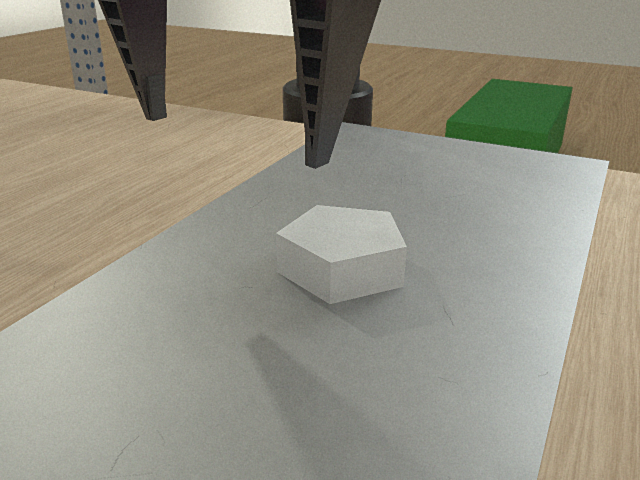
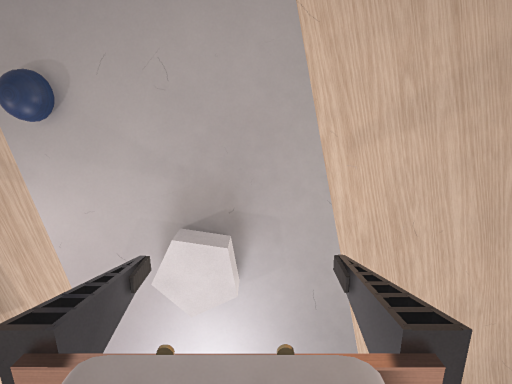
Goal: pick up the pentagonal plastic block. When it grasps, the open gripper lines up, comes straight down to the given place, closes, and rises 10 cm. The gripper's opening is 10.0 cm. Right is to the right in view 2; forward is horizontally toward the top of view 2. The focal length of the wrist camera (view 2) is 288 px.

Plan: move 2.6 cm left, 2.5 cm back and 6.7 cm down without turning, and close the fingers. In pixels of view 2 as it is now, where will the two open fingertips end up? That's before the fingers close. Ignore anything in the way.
(151, 250) and (277, 250)

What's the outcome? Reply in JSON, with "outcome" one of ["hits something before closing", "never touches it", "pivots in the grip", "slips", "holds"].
{"outcome": "holds"}

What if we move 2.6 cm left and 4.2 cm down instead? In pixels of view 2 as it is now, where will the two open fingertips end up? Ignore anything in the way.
(135, 233) and (280, 232)

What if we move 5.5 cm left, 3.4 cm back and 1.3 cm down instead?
(75, 302) and (234, 301)

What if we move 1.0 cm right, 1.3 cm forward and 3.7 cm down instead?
(184, 217) and (335, 216)

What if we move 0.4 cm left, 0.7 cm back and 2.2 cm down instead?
(157, 256) and (316, 255)

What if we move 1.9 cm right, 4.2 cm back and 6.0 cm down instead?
(207, 273) and (334, 273)

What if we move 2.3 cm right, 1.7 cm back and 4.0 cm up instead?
(175, 344) and (408, 344)

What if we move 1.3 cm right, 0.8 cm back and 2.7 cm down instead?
(187, 253) and (342, 253)
